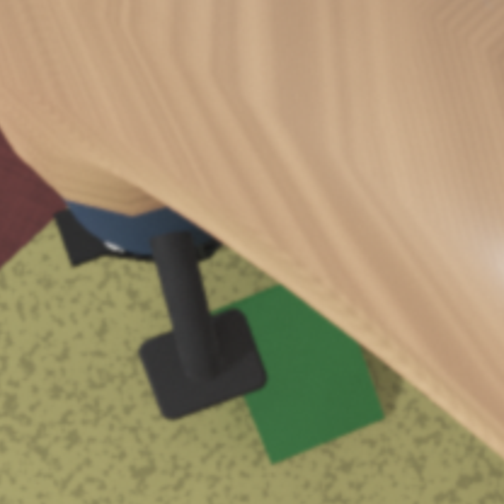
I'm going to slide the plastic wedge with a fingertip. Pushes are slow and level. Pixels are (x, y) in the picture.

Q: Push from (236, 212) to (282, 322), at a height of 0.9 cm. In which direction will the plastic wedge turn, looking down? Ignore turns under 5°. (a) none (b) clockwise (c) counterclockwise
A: a

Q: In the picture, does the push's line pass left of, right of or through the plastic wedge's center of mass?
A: Through it

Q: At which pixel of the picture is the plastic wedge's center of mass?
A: (292, 350)
